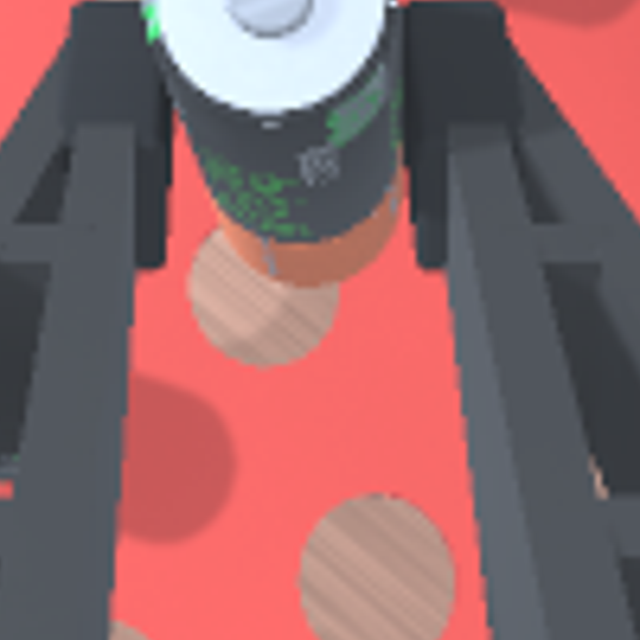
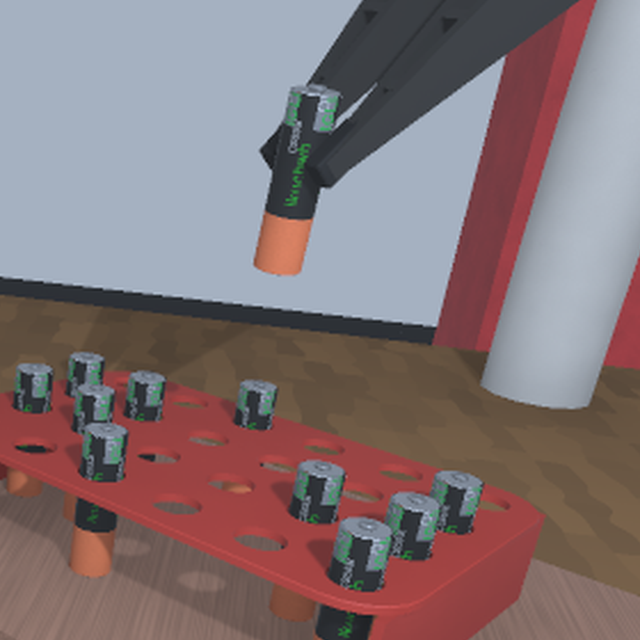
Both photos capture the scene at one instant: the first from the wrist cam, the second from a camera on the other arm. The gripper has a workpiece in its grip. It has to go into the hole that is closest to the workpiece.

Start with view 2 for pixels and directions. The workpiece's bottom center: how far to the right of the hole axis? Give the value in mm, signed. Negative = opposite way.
2.0

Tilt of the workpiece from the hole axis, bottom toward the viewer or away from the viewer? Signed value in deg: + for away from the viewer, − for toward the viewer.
7

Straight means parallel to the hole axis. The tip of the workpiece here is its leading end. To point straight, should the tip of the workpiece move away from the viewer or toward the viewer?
toward

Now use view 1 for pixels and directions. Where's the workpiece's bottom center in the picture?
[308, 190]

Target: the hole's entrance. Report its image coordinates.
[265, 285]

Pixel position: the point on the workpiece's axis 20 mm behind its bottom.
[296, 126]

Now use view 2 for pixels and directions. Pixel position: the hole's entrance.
[230, 482]

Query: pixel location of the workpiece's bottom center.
[276, 268]

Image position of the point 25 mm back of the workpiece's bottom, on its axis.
[295, 183]

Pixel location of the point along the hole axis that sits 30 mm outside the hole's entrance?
[246, 394]

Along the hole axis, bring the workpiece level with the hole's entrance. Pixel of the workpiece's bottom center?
[237, 483]

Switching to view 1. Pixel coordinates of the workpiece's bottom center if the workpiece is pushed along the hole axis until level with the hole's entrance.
[257, 304]

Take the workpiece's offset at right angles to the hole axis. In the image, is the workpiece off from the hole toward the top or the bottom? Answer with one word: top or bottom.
bottom

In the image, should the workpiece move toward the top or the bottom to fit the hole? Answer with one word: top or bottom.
top
